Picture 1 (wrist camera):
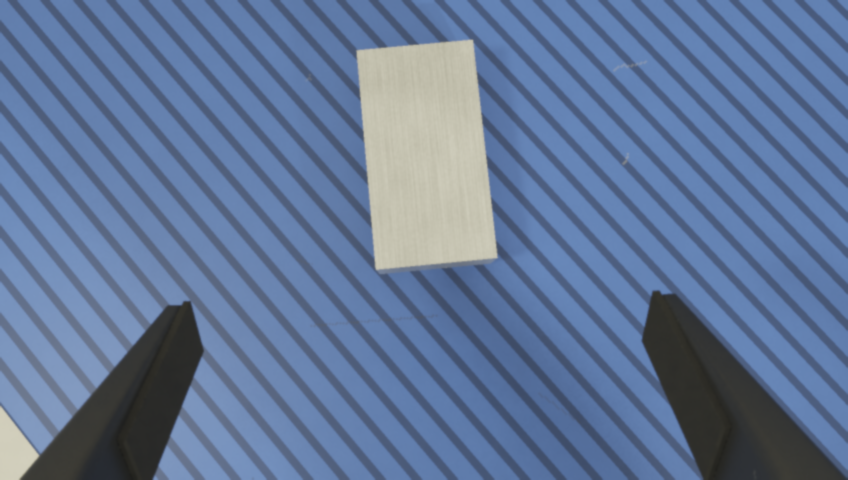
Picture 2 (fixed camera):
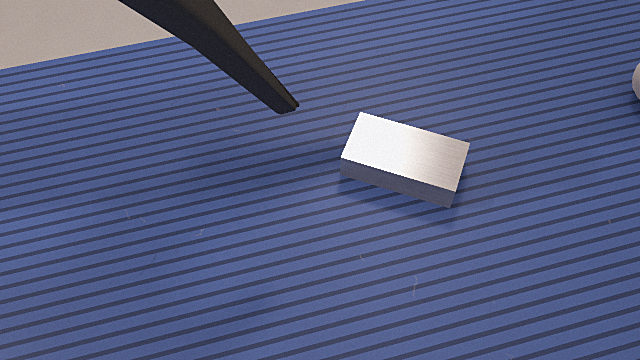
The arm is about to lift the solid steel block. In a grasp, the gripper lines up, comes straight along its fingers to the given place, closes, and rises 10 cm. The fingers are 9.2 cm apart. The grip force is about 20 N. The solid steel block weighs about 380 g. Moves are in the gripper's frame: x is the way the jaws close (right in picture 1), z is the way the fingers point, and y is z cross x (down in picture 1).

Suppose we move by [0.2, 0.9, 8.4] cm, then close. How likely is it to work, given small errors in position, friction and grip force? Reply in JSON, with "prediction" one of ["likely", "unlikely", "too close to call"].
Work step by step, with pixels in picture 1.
Open fingertips: [283, 178] and [568, 172]
Their height above the table: 1.0 cm
Way in: clear.
The fingers overlap it by 1.7 cm from their tips.
Width at the pads: 3.7 cm
Once gripped, the pads press on it head-on.
Weight: about 380 g
Center of mass: [425, 159]
The pads can hold that.
Answer: {"prediction": "likely"}
